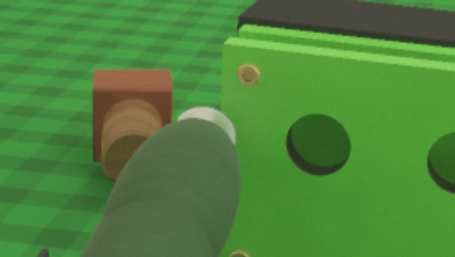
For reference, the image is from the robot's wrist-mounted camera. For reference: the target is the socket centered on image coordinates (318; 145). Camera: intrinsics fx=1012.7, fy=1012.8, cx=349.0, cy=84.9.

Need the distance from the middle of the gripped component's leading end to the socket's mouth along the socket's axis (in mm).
2.7

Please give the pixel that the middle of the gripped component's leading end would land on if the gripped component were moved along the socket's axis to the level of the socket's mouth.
(208,131)

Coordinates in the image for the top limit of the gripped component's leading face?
(203,107)

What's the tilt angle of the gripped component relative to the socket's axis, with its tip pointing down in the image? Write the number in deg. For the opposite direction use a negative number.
-1

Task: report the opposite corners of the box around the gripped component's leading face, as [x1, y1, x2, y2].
[174, 107, 234, 164]

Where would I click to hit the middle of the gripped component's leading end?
(204,136)

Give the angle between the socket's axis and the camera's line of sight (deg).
23

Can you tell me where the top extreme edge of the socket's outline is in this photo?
(317,113)

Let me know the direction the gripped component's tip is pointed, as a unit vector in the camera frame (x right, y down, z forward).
[0.02, -0.30, 0.95]

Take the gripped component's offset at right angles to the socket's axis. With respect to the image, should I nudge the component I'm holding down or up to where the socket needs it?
down

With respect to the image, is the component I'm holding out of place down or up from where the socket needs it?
up
